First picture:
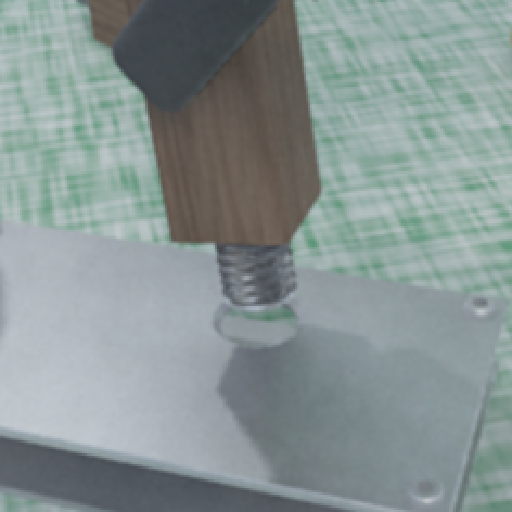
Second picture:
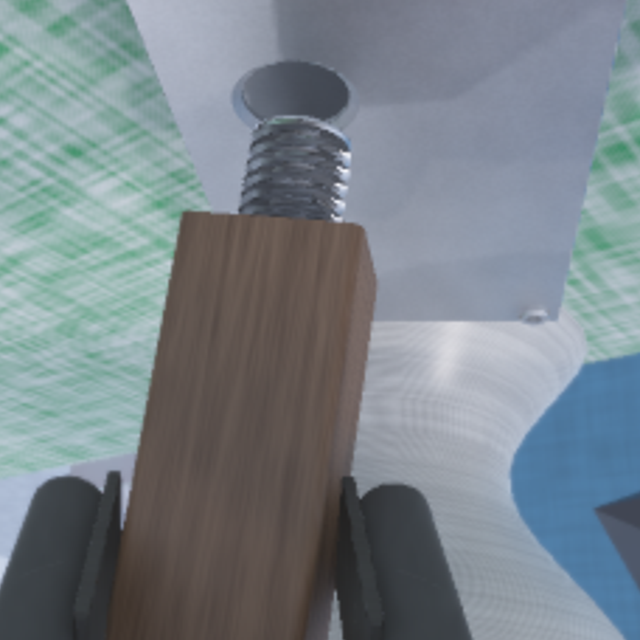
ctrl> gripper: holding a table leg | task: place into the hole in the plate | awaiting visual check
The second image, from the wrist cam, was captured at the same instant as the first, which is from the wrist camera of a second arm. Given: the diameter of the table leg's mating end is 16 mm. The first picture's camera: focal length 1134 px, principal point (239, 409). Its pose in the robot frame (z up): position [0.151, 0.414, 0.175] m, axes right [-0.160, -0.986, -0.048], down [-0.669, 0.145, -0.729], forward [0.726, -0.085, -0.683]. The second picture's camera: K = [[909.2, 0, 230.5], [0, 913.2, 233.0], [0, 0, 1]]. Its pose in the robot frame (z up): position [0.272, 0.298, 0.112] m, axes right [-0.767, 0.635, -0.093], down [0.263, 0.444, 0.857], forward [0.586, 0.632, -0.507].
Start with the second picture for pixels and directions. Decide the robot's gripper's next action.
Tilt the table leg's rear end 4.8° to the right and 9.8° nearer to the camera, pivoting on its tip. Shift the table leg 1.5 mm to the left and 1.7 mm further from the camera. Then push it straight in.
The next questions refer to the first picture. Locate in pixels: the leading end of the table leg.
(260, 294)
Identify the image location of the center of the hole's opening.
(258, 317)
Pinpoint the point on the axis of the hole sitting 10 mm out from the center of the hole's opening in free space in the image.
(257, 281)
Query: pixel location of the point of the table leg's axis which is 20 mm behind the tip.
(246, 207)
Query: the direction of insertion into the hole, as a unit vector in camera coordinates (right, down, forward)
[0.05, 0.73, 0.68]
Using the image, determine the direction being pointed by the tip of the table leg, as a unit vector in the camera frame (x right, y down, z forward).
[0.16, 0.82, 0.55]
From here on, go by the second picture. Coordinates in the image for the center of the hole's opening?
(295, 103)
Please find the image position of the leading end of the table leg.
(302, 138)
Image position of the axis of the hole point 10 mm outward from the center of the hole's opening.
(291, 154)
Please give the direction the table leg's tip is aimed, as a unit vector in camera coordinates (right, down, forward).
[0.17, -0.92, 0.35]
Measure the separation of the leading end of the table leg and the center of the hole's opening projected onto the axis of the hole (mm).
8.0 mm
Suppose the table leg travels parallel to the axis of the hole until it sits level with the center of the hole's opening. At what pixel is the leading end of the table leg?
(305, 97)
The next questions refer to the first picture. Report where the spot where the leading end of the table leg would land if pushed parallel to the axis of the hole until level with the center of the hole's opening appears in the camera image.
(262, 324)
